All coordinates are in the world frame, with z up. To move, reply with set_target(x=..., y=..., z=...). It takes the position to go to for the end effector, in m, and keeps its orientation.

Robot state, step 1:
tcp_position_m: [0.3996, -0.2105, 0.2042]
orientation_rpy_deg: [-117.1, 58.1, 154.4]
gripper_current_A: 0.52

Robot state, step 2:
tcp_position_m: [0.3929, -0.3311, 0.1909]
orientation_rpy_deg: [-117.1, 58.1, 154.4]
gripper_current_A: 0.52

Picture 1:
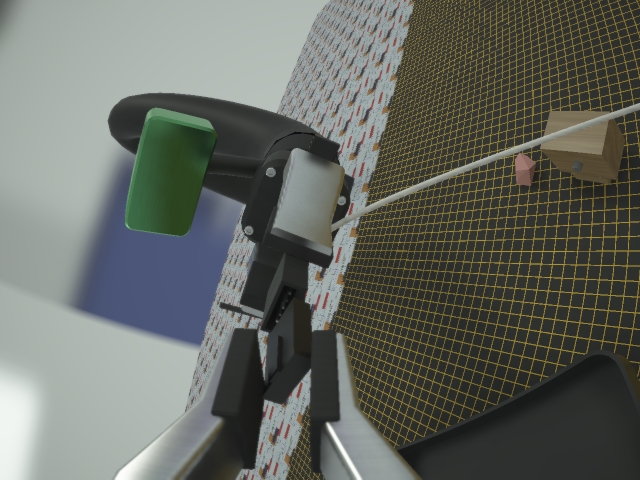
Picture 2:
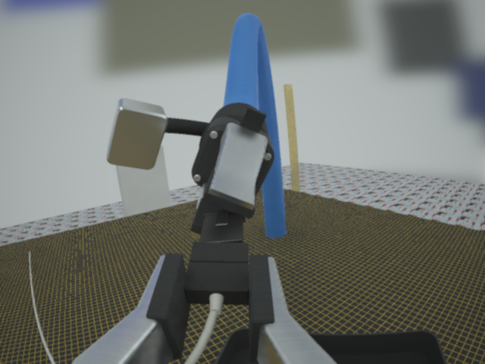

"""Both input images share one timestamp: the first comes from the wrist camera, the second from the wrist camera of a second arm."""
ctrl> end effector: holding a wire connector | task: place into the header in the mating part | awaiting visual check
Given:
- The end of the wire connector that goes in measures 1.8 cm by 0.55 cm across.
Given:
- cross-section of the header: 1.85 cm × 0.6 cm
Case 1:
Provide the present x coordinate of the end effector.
0.3929 m
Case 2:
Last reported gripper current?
0.52 A
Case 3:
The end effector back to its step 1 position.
set_target(x=0.3996, y=-0.2105, z=0.2042)
